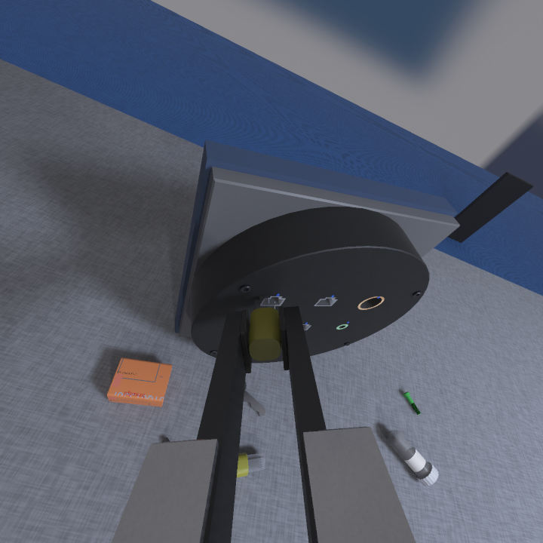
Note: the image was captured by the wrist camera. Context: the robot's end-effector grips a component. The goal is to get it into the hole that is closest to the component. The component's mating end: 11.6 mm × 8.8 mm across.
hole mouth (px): [272, 302]
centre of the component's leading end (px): [265, 303]
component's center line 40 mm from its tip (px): [265, 348]
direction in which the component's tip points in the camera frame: [-0.02, -0.40, 0.92]
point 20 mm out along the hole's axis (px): [279, 332]
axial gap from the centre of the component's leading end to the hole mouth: 0.32 cm
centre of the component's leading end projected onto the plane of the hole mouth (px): [264, 299]
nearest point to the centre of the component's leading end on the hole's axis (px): [273, 306]
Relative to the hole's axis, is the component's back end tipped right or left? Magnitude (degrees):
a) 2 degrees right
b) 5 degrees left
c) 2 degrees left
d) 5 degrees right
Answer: b
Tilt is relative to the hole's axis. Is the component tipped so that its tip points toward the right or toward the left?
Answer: Its tip points toward the right.
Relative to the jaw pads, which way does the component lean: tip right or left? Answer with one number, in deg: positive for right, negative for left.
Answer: 0
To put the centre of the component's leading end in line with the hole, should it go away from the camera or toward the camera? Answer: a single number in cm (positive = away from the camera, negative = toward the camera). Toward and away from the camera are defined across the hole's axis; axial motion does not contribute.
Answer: 0.60
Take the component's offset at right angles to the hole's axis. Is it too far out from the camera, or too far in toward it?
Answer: Too far in toward the camera, 6.0 mm.
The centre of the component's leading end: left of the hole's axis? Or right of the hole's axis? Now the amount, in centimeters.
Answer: left, 0.47 cm
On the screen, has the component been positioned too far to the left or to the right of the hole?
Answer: It has been positioned too far to the left.
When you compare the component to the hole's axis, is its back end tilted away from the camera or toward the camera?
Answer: toward
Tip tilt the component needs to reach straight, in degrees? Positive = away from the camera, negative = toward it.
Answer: -33°
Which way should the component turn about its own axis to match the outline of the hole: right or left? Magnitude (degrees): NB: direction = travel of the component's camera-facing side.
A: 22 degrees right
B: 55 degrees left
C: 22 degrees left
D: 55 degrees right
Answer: A
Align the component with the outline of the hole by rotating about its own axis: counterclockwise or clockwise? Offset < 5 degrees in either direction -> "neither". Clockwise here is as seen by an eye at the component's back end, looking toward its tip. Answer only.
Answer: clockwise
